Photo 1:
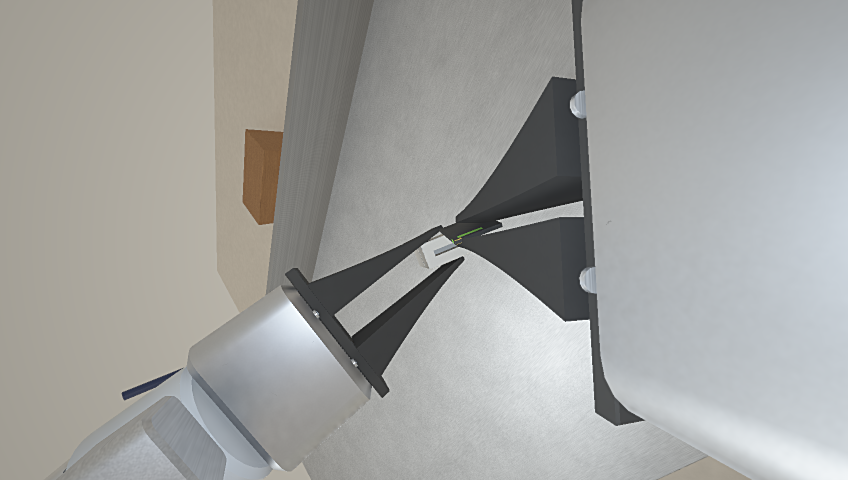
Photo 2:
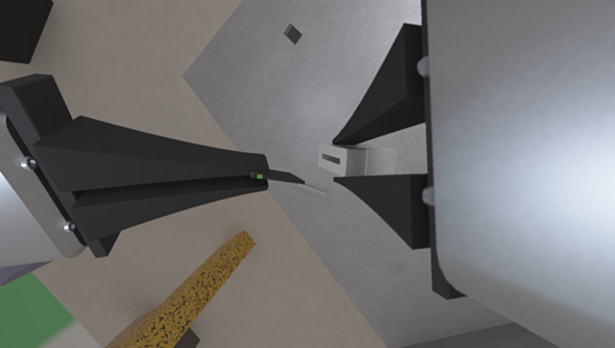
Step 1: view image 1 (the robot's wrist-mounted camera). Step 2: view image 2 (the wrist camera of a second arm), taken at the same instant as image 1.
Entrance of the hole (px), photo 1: x=452, y=246
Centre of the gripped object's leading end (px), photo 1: x=459, y=223
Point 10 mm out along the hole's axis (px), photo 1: x=457, y=245
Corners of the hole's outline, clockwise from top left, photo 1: x=433, y=250, x=469, y=235, x=471, y=241, x=435, y=256
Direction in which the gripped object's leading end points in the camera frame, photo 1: [-0.17, -0.21, 0.96]
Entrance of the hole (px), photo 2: x=330, y=158
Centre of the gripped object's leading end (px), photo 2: x=296, y=178
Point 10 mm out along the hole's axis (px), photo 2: x=316, y=159
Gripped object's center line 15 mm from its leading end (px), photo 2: x=275, y=174
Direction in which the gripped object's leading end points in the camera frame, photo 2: [0.86, 0.14, 0.49]
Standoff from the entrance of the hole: 22.3 mm
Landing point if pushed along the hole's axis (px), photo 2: x=327, y=176
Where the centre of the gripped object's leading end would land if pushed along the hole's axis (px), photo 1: x=449, y=226

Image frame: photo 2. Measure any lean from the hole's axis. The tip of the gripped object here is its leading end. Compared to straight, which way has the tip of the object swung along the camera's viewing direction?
Away from the camera

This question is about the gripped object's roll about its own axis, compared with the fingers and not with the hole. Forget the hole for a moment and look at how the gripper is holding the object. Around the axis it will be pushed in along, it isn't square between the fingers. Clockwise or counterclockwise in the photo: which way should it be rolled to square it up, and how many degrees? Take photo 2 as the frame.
clockwise, 20 degrees

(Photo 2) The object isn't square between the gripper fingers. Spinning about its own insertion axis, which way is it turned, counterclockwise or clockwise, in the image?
counterclockwise

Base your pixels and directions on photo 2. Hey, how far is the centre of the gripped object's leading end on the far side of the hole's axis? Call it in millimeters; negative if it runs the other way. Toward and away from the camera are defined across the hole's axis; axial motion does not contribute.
5.0

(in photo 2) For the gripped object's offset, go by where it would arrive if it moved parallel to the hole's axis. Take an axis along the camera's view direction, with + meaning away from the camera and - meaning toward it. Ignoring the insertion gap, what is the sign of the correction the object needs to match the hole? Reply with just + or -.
-

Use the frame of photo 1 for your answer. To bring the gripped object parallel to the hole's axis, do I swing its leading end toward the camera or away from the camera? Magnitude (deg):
Toward, 3 degrees

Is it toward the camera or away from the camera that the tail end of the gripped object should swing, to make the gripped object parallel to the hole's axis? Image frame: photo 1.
Away

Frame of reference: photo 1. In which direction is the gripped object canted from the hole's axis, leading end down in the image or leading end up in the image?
Up

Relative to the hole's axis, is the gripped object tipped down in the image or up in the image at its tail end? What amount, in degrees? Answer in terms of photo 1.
Down, 14 degrees
